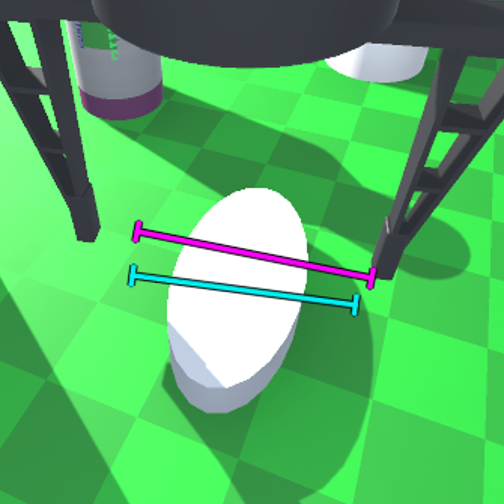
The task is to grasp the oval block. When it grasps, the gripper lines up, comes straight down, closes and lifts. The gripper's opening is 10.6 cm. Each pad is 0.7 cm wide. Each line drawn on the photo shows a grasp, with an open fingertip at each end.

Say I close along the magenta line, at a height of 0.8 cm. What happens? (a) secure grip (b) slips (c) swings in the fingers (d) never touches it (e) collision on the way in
a
